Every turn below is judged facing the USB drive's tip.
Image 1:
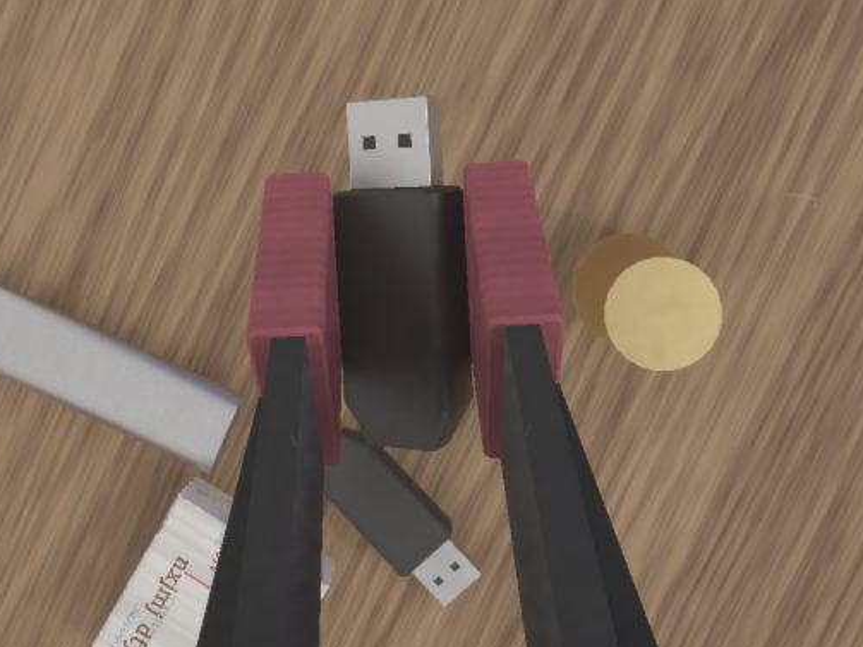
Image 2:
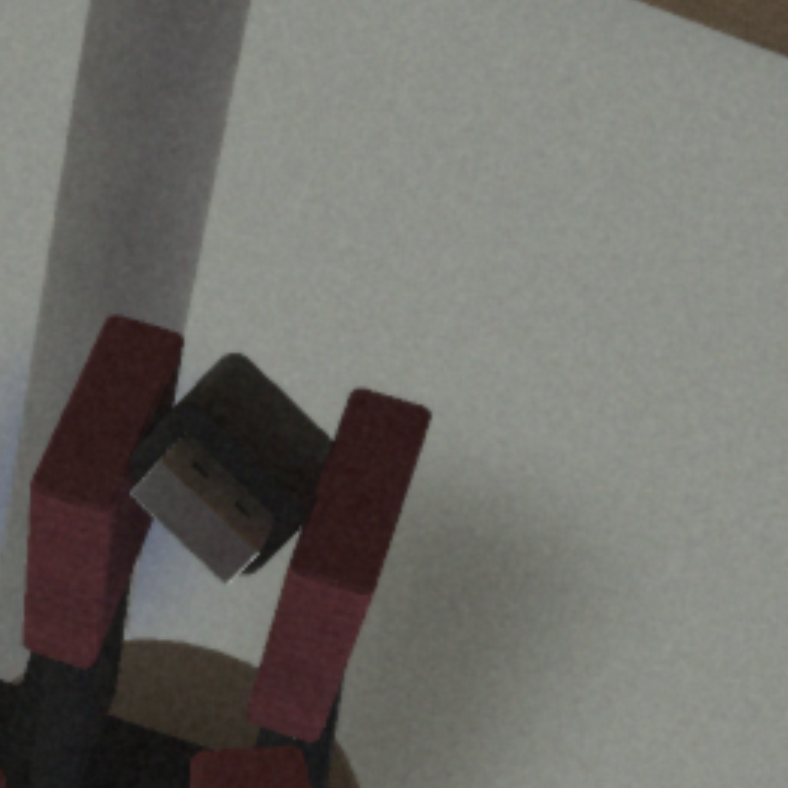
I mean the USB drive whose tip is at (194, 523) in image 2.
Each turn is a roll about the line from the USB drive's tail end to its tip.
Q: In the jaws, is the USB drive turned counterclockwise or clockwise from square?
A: Clockwise

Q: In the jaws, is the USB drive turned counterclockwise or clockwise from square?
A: Clockwise
